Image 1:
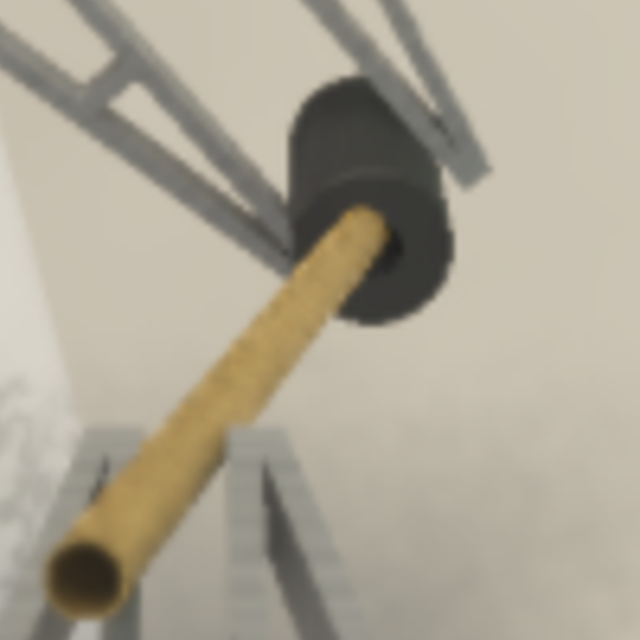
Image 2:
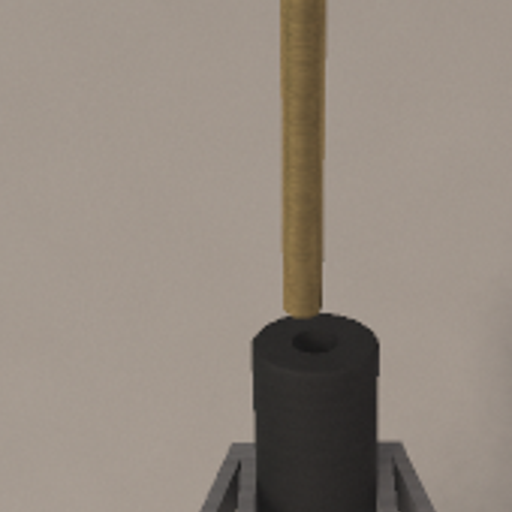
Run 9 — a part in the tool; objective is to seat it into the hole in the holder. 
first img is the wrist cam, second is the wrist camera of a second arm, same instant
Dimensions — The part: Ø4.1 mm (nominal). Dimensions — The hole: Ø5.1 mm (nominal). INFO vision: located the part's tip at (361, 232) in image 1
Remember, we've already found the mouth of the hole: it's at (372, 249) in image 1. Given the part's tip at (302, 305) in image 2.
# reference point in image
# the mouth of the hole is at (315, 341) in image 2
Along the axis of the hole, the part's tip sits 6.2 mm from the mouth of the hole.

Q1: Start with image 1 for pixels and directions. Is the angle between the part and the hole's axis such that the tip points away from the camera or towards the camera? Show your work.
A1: Tip at (361, 232)
50 mm back along its center line: (273, 342)
If it were straight, that would be at (383, 451)
The difference has a component of 114.2 px towards the camera
At about 14.29 px/mm, that's 114.2 / 14.29 = 8.0 mm
Its tail end leans asin(8.0 / 50) = 9° that way, so its tip points away from the camera
Final answer: Away
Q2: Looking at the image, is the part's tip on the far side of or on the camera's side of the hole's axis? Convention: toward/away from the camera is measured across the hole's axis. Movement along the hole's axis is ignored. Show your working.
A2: Image 1: tip at (361, 232), hole at (372, 249)
Image 2: tip at (302, 305), hole at (315, 341)
Let g be the gap along the axis, d the offset away from image 1's camera, and s the offset to the right in image 1
s ≈ -0.8 mm
In image 1 it looks -1.4 mm out along the axis: 0.3 g + 0.96 d = -1.4
In image 2 it looks 3.7 mm out along the axis: 0.87 g + 0.41 d + 0.28 s = 3.7
Solving: g = 6.1 mm, d = -3.4 mm
Final answer: Camera's side
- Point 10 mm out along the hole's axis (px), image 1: (376, 285)
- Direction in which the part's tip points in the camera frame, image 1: [0.11, -0.17, 0.98]
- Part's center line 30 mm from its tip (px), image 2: (303, 48)
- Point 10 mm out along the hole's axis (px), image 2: (314, 258)
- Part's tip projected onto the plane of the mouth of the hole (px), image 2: (303, 356)
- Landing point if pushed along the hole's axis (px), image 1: (359, 211)
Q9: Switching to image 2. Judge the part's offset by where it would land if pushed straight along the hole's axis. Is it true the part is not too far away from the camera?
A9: Yes
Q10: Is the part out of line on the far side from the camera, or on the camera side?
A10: On the camera side, 3.2 mm.
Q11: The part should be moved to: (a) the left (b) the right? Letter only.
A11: b
